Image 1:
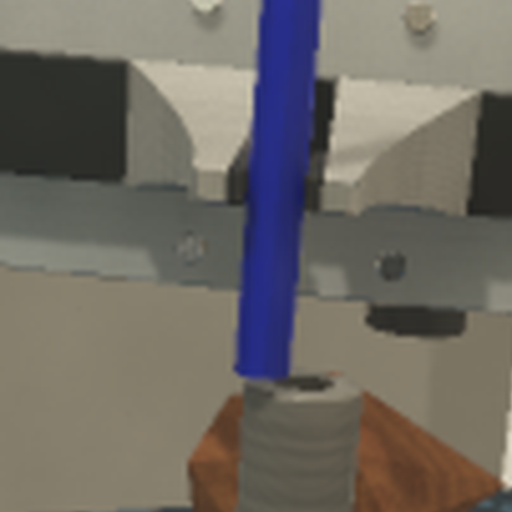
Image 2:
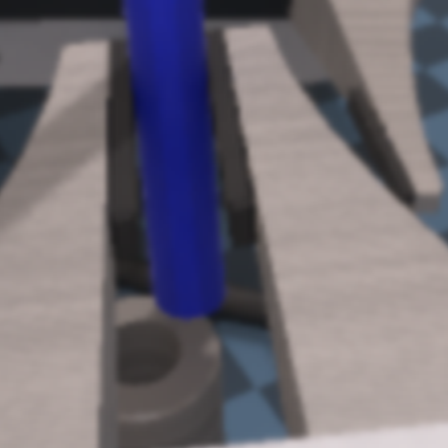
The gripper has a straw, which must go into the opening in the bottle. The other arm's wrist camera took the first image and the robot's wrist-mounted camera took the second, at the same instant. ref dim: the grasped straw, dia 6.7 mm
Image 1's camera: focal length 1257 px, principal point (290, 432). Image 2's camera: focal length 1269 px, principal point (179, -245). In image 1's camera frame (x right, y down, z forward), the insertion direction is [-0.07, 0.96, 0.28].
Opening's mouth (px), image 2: (138, 352)
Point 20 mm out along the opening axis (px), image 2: (122, 161)
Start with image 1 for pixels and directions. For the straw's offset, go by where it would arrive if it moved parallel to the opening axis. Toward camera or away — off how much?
4.2 mm toward the camera.
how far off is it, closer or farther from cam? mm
closer, 4.2 mm
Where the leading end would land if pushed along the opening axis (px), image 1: (261, 388)
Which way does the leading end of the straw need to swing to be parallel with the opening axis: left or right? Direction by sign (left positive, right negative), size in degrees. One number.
-1
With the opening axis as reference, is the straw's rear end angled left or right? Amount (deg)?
1° right
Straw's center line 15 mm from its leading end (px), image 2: (176, 152)
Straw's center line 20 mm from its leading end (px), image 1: (275, 205)
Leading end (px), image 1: (262, 372)
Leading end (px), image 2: (189, 293)
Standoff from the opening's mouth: 2.0 mm
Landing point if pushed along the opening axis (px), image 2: (190, 311)
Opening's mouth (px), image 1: (303, 382)
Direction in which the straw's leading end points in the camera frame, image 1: [-0.08, 0.95, 0.31]
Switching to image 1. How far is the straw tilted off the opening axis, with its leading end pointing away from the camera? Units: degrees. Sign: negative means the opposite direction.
2
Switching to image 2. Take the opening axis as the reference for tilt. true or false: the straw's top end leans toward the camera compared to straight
false
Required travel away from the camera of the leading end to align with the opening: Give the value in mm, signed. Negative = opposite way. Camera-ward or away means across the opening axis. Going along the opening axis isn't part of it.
-4.4
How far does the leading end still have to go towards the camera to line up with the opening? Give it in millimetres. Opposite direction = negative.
4.4
